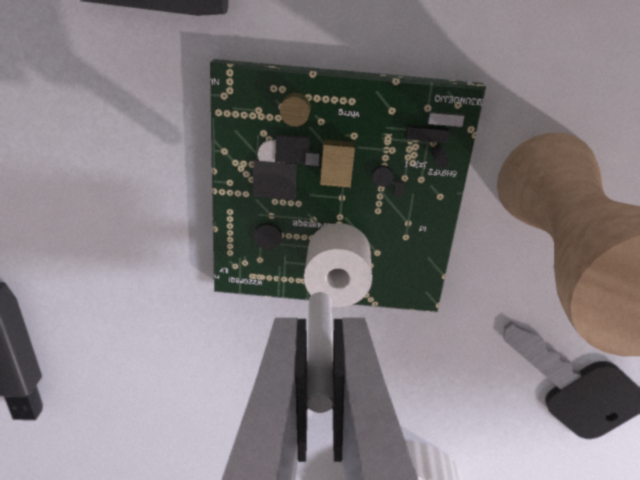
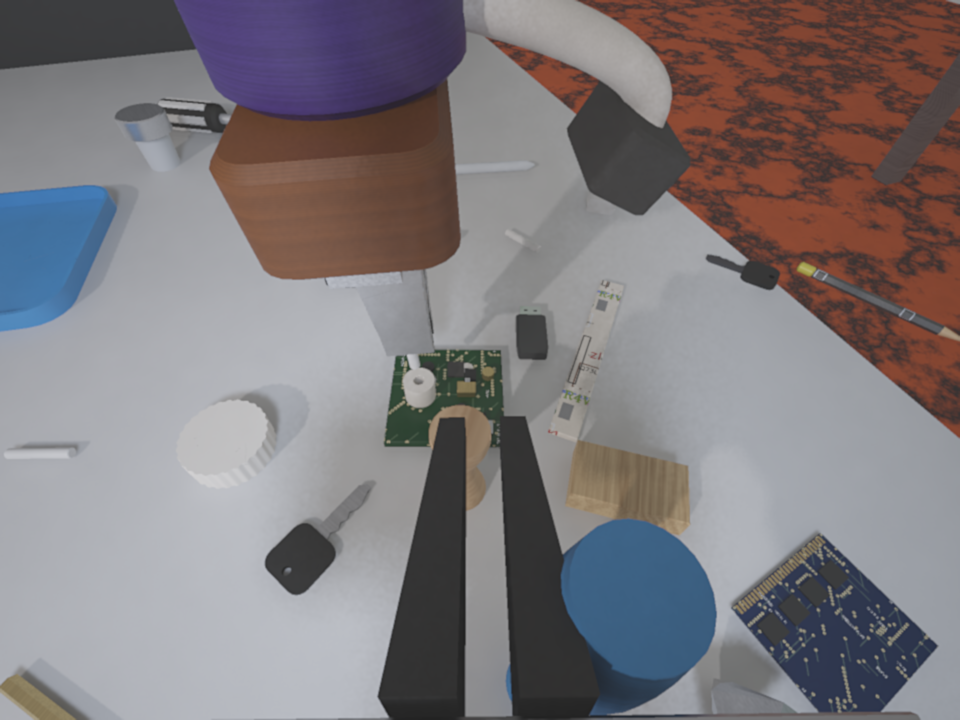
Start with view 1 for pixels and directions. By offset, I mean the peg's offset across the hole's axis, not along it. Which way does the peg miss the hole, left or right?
left

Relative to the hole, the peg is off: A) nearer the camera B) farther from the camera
B

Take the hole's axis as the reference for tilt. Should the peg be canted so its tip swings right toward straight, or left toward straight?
Right

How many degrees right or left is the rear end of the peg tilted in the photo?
3° right.

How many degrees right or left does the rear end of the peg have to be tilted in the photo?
3° left.

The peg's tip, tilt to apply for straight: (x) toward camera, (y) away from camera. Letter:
y

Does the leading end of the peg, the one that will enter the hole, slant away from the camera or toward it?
toward
